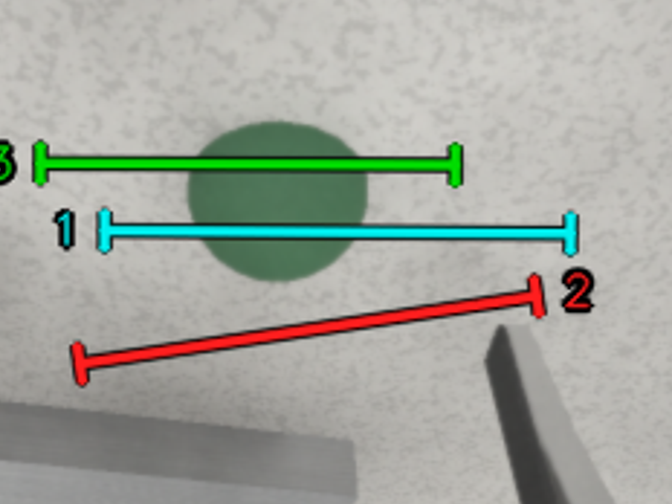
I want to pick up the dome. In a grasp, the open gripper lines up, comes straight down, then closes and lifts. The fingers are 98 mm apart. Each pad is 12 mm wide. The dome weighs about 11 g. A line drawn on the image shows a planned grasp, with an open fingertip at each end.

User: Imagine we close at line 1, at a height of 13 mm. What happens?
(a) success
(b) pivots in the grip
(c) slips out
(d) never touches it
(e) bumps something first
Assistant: c
